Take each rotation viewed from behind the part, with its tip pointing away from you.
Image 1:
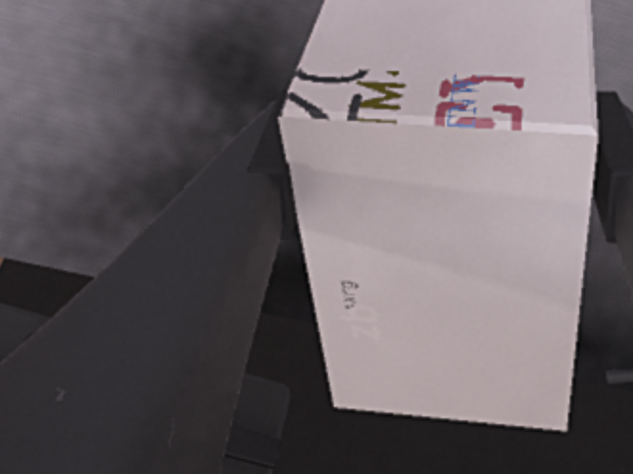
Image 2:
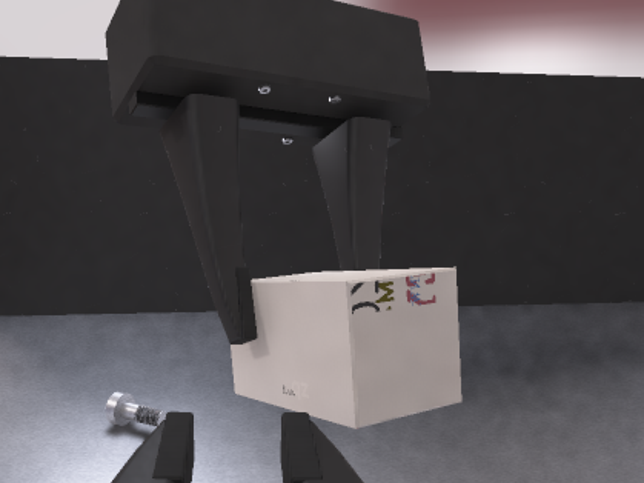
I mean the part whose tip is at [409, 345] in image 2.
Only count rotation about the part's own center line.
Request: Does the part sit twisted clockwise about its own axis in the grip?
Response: yes
